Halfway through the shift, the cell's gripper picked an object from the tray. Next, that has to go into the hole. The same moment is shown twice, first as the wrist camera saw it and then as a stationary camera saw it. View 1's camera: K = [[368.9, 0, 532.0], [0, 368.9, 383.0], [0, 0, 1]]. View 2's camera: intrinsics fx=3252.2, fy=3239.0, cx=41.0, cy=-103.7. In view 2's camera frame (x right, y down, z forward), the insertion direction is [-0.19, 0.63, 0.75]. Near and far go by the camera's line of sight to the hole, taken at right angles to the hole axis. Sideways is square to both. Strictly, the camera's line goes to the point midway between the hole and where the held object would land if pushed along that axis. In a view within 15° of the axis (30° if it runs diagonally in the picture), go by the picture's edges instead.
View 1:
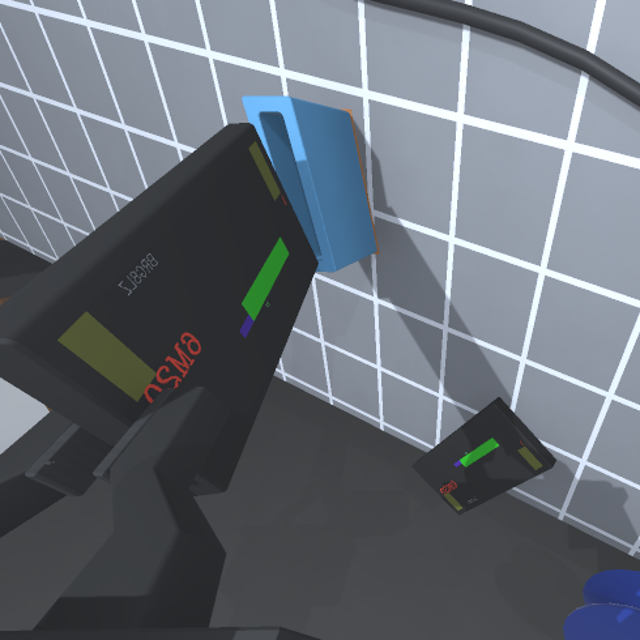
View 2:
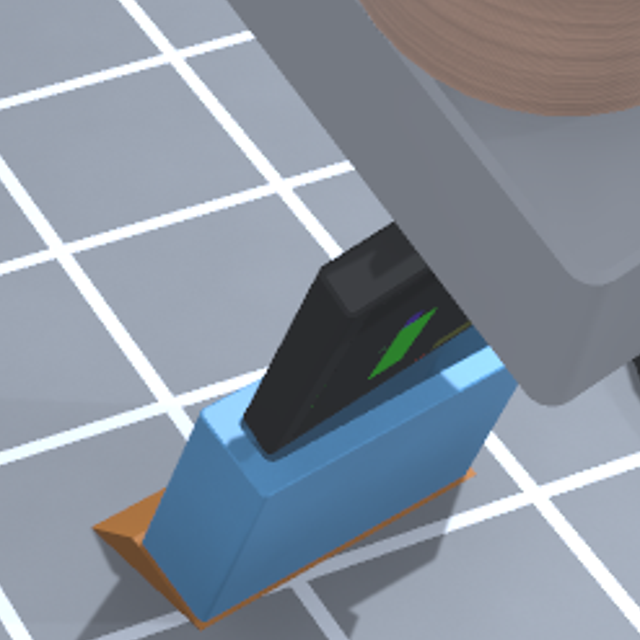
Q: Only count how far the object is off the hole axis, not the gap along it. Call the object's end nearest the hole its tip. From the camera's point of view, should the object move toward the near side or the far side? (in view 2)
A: Toward the far side.
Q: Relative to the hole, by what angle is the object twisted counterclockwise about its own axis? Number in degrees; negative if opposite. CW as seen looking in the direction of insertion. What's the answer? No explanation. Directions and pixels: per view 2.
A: 0
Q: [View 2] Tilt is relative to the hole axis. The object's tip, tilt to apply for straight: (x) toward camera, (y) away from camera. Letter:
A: x
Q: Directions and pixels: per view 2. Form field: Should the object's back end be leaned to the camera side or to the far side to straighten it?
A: The back end should be leaned 22° to the far side.
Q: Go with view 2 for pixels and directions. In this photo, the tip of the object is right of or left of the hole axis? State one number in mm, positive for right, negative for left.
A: 0
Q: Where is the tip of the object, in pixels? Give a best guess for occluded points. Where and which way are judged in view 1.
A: (279, 203)
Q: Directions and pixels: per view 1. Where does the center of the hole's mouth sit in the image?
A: (293, 193)
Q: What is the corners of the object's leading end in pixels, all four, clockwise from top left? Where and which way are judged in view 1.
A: (229, 125), (252, 124), (317, 263), (300, 264)
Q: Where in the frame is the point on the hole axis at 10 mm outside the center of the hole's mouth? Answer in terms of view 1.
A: (278, 194)
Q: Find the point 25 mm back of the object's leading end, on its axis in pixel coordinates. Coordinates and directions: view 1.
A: (260, 232)
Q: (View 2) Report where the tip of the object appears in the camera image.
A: (384, 353)
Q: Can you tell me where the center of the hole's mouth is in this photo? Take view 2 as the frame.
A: (374, 377)
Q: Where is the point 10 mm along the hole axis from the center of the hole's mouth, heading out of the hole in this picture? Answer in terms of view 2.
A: (389, 348)
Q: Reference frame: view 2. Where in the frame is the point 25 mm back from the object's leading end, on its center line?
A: (403, 324)
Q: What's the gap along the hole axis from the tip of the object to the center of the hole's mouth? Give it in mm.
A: 13 mm
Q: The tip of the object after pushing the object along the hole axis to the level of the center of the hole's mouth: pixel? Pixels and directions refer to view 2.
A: (365, 388)
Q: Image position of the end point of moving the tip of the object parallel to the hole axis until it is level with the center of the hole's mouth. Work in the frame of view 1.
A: (297, 201)
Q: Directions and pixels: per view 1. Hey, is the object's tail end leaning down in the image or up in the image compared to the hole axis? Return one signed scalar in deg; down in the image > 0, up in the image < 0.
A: 20
